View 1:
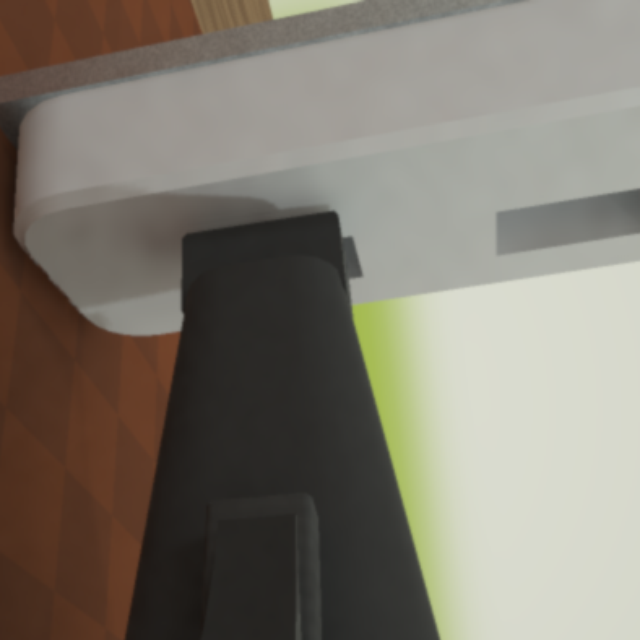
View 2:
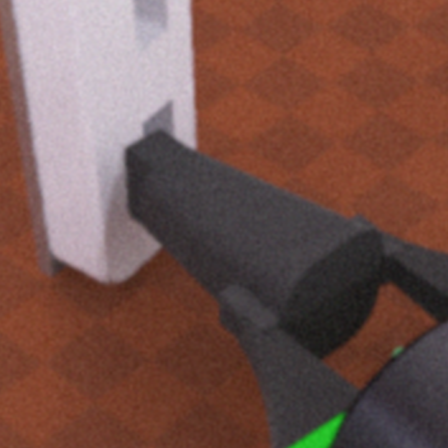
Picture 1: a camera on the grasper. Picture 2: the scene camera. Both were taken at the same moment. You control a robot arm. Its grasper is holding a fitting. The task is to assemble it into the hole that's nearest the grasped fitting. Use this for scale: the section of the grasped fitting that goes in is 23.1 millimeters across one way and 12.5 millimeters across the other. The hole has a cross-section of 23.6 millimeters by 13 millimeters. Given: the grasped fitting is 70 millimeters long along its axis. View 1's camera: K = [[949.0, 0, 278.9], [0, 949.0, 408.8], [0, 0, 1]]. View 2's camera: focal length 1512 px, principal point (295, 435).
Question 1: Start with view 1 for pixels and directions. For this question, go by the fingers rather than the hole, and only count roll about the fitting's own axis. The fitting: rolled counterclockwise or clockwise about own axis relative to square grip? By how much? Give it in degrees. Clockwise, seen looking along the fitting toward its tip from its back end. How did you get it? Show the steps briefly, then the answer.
Across its tip, its midline runs from (196, 259) to (338, 238)
Square in the fingers, that would run from (196, 259) to (339, 238)
So it's rolled about 0°
Answer: 0 degrees

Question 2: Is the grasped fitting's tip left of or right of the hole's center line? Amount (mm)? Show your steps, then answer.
Tip at (266, 249), hole at (286, 268)
Gap along the axis ≈ 2.2 mm
Pushed straight in, it lands at (266, 236)
Its miss has a component of 17.7 px left
Scale that way ≈ 6.38 px/mm
Offset = 17.7 / 6.38 = 2.8 mm
Answer: left, 2.8 mm

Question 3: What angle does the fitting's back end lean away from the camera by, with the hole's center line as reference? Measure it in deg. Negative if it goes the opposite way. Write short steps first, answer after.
Tip at (266, 249)
30 mm back along its center line: (275, 417)
If it were straight, that would be at (278, 434)
The difference has a component of 13.9 px closer to the camera
At about 2.64 px/mm, that's 13.9 / 2.64 = 5.3 mm
Its back end leans asin(5.3 / 30) = 10° that way, so its tip points farther from the camera
Answer: -10

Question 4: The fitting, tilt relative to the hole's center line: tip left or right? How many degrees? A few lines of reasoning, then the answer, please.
Tip at (266, 249)
30 mm back along its center line: (275, 417)
If it were straight, that would be at (278, 434)
The difference has a component of 1.0 px left
At about 7.31 px/mm, that's 1.0 / 7.31 = 0.1 mm
Its back end leans asin(0.1 / 30) = 0° that way
Answer: 0 degrees

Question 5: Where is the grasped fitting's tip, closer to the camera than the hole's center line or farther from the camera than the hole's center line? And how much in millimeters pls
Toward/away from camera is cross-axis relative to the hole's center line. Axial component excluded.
closer, 9.9 mm

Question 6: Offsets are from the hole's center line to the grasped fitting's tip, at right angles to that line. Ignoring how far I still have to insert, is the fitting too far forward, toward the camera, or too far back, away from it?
It's too far forward.

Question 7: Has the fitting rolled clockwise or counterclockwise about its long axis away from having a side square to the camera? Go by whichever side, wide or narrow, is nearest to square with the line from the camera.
counterclockwise
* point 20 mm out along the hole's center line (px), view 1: (293, 381)
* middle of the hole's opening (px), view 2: (159, 144)
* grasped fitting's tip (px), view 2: (142, 171)
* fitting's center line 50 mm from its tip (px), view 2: (275, 262)
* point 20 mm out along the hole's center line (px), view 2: (219, 174)
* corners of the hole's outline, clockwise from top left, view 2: (142, 123), (172, 97), (176, 165), (147, 190)
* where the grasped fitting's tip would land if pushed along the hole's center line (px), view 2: (136, 168)
